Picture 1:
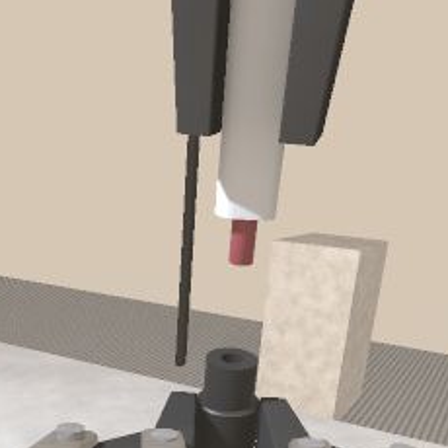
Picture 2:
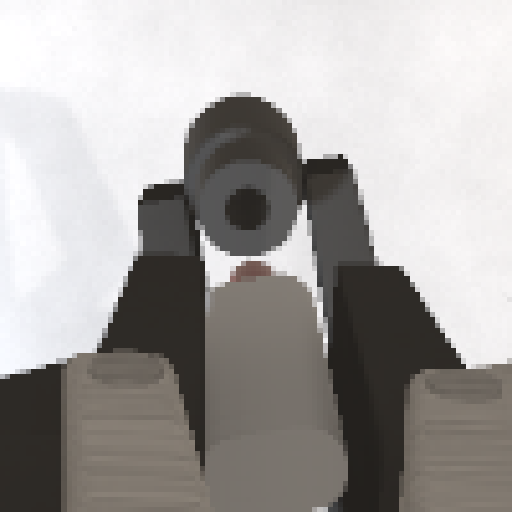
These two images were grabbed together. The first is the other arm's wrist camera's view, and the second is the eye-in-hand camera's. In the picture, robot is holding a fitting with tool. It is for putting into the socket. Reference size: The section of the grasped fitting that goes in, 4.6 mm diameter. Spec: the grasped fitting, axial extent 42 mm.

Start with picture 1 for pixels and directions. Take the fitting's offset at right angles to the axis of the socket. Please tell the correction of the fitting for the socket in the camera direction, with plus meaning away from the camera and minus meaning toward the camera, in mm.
+1.3 mm
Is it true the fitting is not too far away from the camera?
Yes
